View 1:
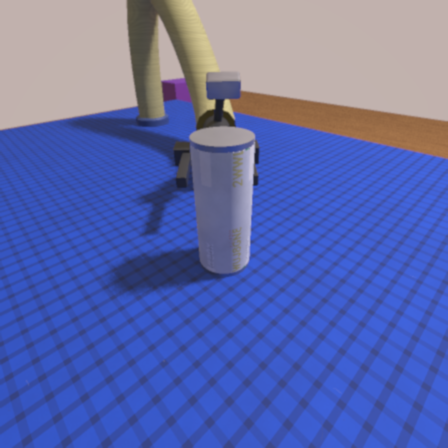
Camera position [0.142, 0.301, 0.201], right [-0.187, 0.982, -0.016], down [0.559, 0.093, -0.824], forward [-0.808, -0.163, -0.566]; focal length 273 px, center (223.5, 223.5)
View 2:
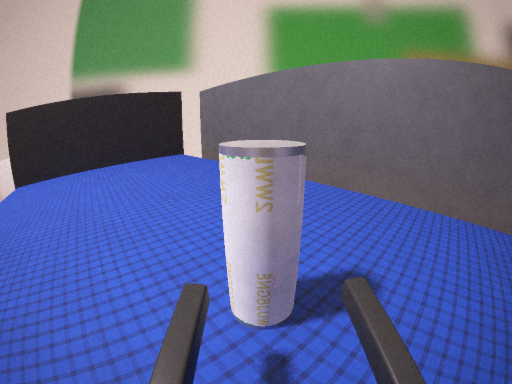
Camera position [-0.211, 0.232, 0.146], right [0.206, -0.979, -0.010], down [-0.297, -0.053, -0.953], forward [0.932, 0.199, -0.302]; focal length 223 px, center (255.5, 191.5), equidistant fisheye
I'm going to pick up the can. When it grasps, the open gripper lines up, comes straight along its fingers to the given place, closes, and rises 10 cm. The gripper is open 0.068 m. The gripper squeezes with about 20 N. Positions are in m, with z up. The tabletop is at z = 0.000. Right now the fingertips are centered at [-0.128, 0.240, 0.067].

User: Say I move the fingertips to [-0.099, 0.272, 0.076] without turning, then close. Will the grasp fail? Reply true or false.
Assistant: true
